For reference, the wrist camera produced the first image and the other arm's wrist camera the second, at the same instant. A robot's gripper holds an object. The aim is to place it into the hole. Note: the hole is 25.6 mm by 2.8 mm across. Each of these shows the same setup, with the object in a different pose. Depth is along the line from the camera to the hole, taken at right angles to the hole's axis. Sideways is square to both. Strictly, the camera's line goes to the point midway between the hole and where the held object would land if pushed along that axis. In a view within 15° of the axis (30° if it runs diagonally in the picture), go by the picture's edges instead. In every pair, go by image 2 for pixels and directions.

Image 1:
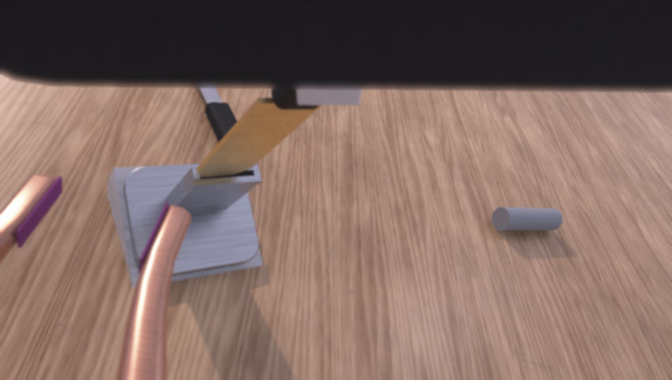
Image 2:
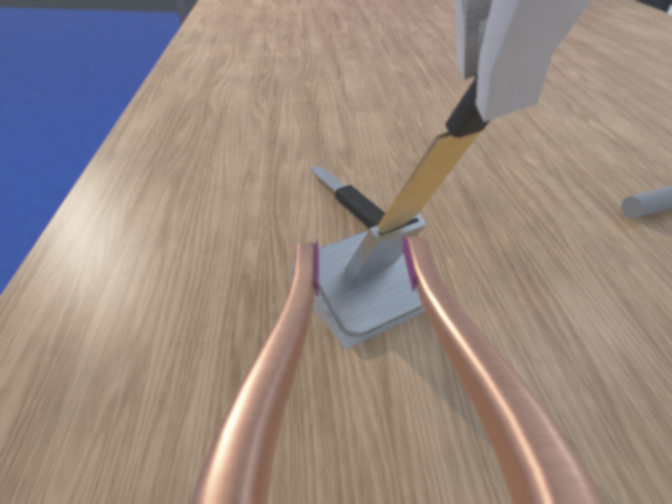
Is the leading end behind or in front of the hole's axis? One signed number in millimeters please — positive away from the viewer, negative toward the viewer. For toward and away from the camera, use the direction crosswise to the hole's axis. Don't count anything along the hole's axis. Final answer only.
-4

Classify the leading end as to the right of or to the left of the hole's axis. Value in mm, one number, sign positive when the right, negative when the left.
-2

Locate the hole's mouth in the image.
[399, 226]

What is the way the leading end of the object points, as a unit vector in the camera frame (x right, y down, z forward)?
[-0.27, 0.48, 0.84]

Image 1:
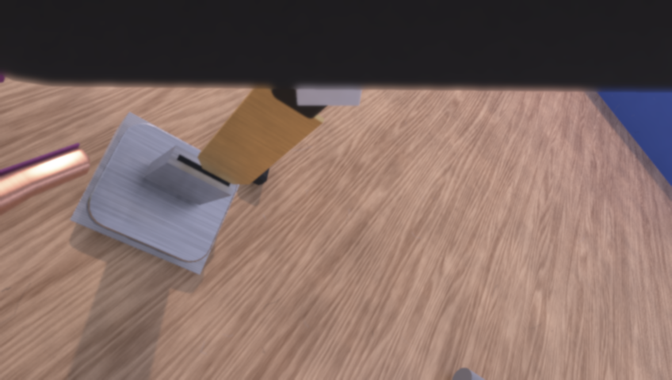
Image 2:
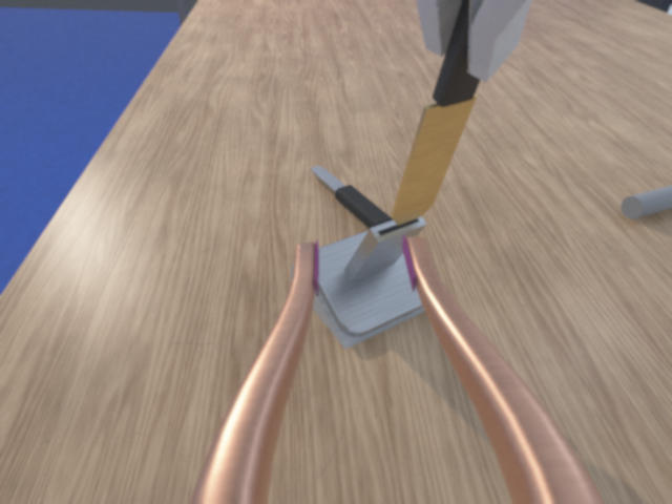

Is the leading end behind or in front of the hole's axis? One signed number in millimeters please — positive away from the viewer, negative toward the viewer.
5

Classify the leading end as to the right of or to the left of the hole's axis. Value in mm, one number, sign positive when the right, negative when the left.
2

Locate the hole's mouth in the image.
[399, 226]

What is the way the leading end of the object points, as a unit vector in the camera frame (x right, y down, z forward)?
[-0.11, 0.59, 0.80]
